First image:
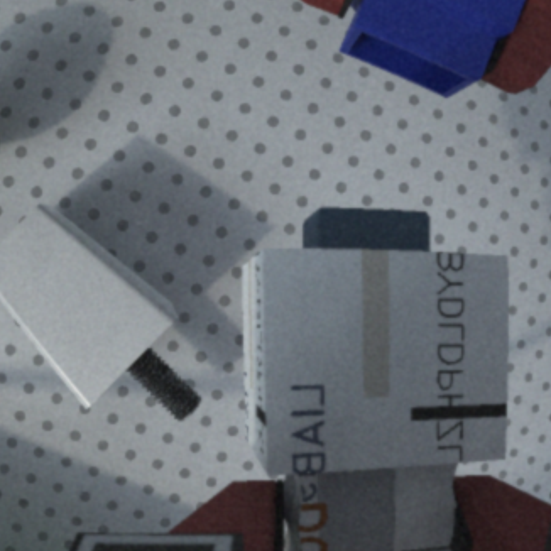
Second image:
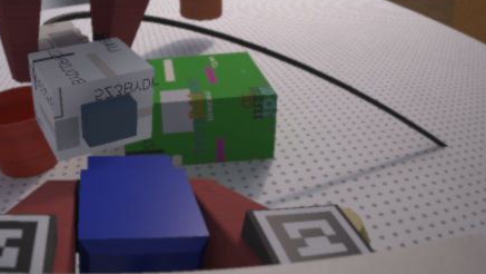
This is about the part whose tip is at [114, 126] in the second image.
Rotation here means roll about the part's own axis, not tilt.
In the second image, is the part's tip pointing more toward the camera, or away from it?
Toward
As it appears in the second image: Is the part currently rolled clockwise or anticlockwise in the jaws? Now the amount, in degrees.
10 degrees anticlockwise
